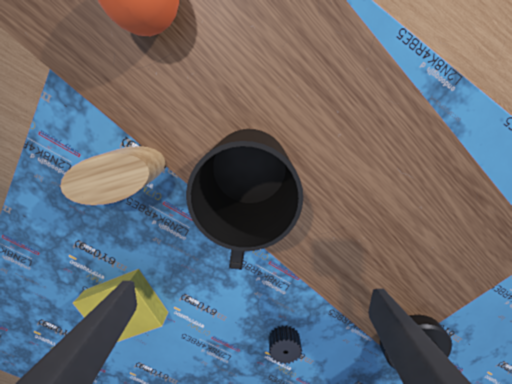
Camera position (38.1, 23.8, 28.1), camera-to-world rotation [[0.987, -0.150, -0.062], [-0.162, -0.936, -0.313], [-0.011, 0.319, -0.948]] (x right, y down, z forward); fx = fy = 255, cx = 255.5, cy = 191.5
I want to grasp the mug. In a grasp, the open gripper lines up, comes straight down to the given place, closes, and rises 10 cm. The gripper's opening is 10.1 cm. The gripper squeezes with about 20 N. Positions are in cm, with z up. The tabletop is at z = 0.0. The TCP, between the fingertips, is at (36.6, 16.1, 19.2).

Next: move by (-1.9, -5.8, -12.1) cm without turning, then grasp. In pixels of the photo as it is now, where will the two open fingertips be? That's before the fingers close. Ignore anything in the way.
(193, 257) and (299, 260)

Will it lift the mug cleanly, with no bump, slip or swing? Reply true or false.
true

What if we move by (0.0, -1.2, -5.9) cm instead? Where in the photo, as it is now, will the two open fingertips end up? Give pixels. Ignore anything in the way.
(181, 246) and (334, 251)

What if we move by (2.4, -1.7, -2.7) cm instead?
(210, 279) and (395, 285)

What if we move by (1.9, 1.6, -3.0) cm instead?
(189, 223) and (383, 229)

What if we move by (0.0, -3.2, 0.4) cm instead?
(153, 357) and (375, 365)
